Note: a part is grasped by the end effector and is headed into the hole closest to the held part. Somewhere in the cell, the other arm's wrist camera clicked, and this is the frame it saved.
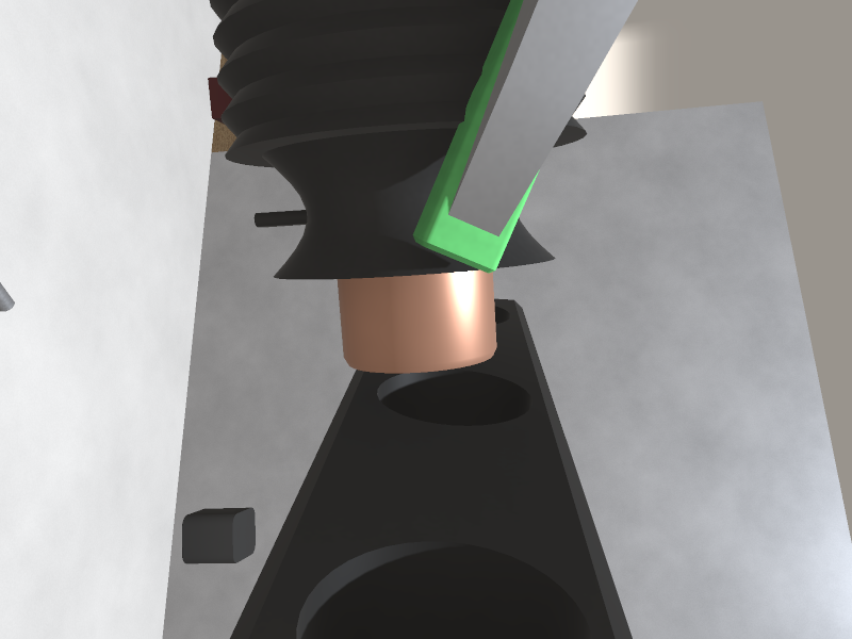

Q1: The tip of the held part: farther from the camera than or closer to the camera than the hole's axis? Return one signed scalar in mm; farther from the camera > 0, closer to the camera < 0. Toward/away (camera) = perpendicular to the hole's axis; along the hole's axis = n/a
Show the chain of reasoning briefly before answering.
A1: Tip at [420, 357], hole at [454, 394]
Gap along the axis ≈ 5.7 mm
Pushed straight in, it lands at [418, 399]
Its miss has a component of 7.2 px closer to the camera
Scale that way ≈ 2.75 px/mm
Offset = 7.2 / 2.75 = 2.6 mm
So: -2.6
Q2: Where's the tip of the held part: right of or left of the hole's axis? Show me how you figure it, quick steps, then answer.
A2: Tip at [420, 357], hole at [454, 394]
Gap along the axis ≈ 5.7 mm
Pushed straight in, it lands at [418, 399]
Its miss has a component of 35.4 px left
Scale that way ≈ 7.59 px/mm
Offset = 35.4 / 7.59 = 4.7 mm
So: Left
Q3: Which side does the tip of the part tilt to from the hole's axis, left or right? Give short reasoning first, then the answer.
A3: Tip at [420, 357]
30 mm back along its center line: [404, 116]
If it were straight, that would be at [432, 113]
The difference has a component of 29.2 px left
At about 8.35 px/mm, that's 29.2 / 8.35 = 3.5 mm
Its tail end leans asin(3.5 / 30) = 7° that way, so its tip points right
So: Right
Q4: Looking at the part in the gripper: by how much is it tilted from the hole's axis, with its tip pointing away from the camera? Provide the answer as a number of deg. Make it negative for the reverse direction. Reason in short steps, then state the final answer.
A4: If it were straight, the part would be seen about 72° from end-on
It's seen about 79° from end-on
Its tail end leans 79 - 72 = 7° farther from the camera, so its tip points closer to the camera
So: -7
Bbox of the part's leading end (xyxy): [348, 344, 493, 373]
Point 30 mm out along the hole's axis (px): [468, 164]
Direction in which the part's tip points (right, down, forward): [0.07, 0.99, 0.13]
